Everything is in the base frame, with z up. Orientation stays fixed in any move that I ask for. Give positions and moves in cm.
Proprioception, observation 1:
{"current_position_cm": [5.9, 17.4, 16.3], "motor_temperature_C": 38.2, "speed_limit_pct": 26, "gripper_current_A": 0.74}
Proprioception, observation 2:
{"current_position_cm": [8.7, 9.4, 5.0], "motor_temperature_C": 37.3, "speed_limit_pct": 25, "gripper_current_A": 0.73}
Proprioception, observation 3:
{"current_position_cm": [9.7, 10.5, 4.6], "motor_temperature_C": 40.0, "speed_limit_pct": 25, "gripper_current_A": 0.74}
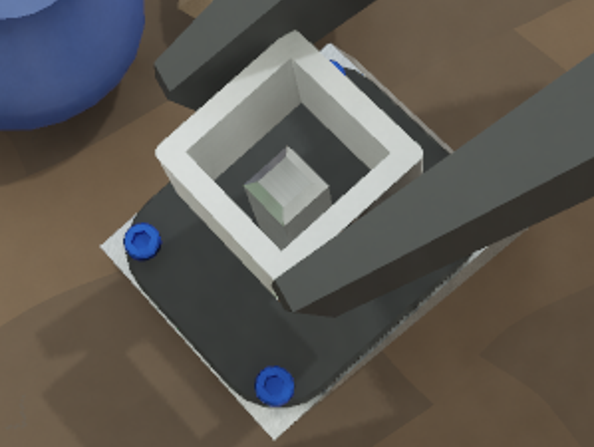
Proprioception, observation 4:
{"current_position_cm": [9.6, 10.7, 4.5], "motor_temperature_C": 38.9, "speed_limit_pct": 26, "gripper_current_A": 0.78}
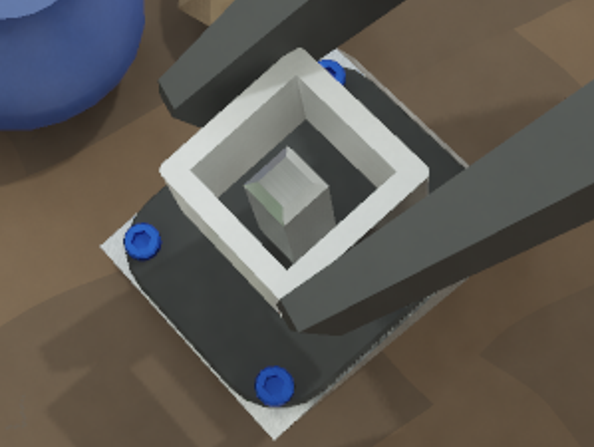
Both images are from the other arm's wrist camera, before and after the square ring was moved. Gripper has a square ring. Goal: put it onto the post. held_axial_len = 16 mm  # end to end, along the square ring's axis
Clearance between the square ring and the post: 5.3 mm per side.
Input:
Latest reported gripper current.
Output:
0.78 A
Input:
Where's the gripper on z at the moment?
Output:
4.5 cm
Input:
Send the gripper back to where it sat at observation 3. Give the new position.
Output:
[9.7, 10.5, 4.6]
